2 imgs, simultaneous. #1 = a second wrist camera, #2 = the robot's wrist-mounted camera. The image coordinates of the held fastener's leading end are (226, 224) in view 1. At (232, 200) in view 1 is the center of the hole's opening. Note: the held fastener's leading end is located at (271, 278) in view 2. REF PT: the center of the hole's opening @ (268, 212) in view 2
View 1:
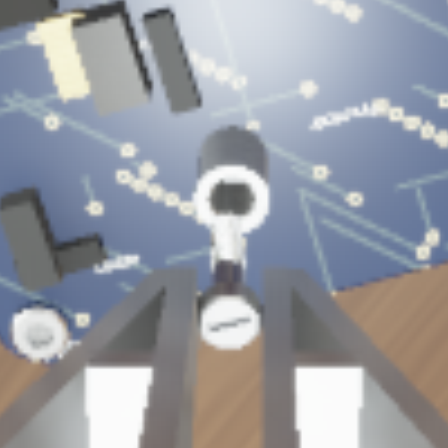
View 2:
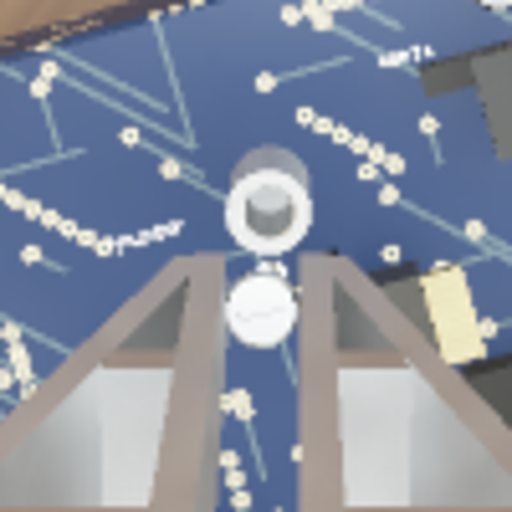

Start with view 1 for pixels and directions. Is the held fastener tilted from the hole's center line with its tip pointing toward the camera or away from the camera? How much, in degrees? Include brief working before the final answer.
Tip at (226, 224)
10 mm back along its center line: (228, 284)
If it were straight, that would be at (224, 272)
The difference has a component of 12.3 px away from the camera
At about 10.01 px/mm, that's 12.3 / 10.01 = 1.2 mm
Its back end leans asin(1.2 / 10) = 7° that way, so its tip points toward the camera
So: toward, 7°
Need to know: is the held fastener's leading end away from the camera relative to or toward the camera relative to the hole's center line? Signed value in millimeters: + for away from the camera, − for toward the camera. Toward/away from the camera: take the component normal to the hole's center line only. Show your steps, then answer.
View 1: tip at (226, 224), hole at (232, 200)
View 2: tip at (271, 278), hole at (268, 212)
Let g be the gap along the axis, d the offset away from view 1's camera, and s the offset to the right in view 1
s ≈ -0.5 mm
In view 1 it looks 2.4 mm out along the axis: 0.42 g + 0.91 d = 2.4
In view 2 it looks 5.5 mm out along the axis: 0.24 g - 0.97 d + 0.03 s = 5.5
Solving: g = 11.7 mm, d = -2.8 mm
So: -2.8
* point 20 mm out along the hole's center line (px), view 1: (229, 291)
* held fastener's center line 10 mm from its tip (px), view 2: (265, 298)
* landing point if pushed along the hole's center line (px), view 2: (272, 242)
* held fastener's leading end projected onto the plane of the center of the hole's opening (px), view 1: (227, 175)
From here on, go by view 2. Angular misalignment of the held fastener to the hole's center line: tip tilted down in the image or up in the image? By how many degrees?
down, 7°
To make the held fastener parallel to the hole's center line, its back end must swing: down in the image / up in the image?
down
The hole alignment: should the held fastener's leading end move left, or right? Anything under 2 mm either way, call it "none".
none
